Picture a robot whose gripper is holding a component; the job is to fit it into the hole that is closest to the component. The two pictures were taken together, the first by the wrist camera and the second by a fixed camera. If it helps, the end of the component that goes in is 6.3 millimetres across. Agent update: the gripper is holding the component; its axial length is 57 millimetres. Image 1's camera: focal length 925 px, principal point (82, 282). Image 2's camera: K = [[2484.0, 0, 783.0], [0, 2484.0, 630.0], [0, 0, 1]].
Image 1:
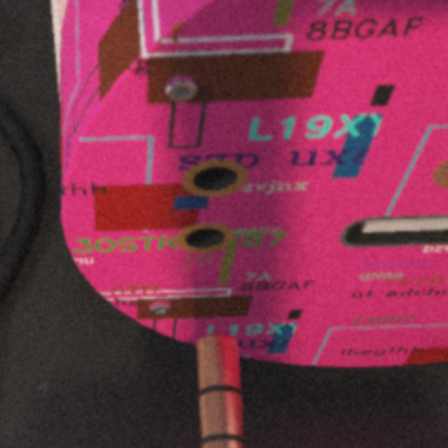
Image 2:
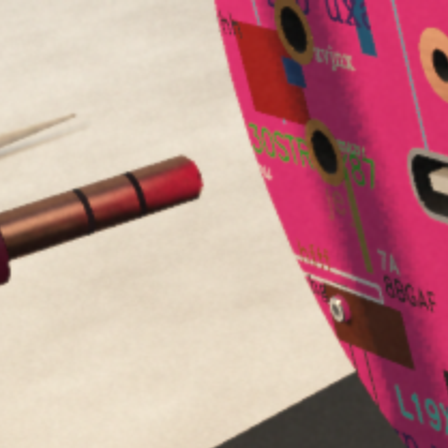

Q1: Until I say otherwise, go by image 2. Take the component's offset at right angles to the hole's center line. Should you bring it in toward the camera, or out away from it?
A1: Out away from it
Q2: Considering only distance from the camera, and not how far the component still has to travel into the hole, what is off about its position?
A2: It is too close to the camera
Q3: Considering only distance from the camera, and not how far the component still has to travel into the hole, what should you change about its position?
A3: Move it farther from the camera
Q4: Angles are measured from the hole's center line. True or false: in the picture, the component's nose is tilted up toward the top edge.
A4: False
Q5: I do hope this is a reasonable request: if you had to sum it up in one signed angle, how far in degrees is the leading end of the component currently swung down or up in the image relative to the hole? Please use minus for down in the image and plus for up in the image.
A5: -2.3°
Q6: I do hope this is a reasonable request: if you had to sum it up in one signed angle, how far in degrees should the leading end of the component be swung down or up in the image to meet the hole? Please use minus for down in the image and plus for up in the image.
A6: +2.3°
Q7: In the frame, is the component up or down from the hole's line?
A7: It's up from the line in the frame.
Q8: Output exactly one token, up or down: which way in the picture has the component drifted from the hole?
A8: up
